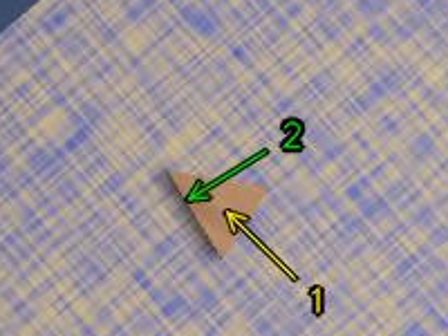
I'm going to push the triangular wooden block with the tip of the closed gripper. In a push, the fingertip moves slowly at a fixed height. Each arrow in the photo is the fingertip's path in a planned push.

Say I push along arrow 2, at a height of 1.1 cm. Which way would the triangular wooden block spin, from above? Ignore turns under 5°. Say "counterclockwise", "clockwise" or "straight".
counterclockwise

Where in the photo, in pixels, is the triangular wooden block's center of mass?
(219, 206)

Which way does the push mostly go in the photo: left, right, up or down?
left

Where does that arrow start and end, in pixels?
From (265, 151) to (189, 199)
